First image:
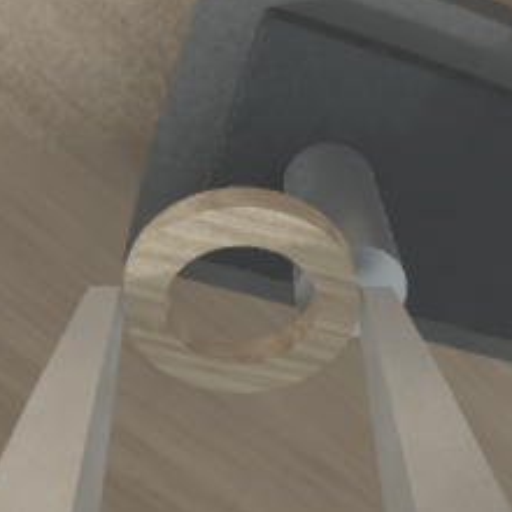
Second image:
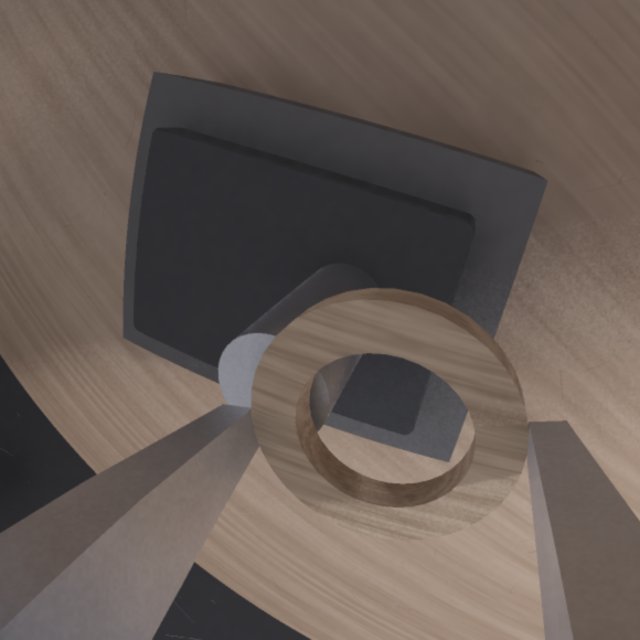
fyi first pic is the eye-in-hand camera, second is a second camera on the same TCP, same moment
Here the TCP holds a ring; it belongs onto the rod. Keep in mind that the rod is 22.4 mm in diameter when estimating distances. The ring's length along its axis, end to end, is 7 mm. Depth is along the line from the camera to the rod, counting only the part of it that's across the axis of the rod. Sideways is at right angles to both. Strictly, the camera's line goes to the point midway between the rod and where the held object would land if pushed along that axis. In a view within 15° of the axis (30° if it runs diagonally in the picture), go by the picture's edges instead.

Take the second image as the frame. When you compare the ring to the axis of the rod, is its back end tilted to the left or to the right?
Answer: left

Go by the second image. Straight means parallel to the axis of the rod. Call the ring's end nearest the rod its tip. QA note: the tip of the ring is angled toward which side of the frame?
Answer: Right

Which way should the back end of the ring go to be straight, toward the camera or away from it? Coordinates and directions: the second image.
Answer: Away from the camera, by 3°.

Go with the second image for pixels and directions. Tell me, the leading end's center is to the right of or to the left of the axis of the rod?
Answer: right

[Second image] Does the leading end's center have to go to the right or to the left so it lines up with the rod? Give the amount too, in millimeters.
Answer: left, 20.2 mm
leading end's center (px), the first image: (240, 286)
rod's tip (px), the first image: (351, 292)
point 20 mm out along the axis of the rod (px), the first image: (364, 356)
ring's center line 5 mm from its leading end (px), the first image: (241, 302)
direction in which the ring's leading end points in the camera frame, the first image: [0.00, -0.62, 0.79]
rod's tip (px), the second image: (271, 390)
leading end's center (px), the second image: (390, 416)
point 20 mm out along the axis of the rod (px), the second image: (220, 454)
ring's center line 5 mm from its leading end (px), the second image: (384, 431)
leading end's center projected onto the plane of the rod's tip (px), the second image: (392, 412)
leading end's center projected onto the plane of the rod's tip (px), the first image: (240, 282)

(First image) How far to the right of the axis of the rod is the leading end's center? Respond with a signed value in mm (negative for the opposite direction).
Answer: -21.7

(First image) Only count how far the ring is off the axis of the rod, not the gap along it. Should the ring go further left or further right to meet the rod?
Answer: right
